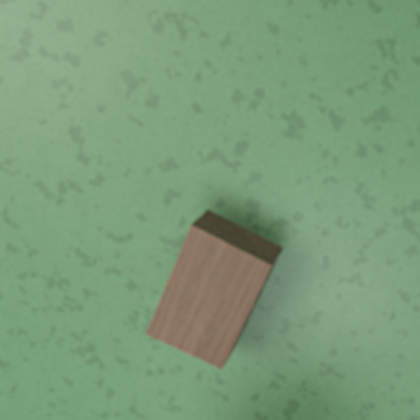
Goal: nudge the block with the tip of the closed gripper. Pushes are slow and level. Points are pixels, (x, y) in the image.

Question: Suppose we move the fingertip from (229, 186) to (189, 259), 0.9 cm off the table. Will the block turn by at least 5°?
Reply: Yes
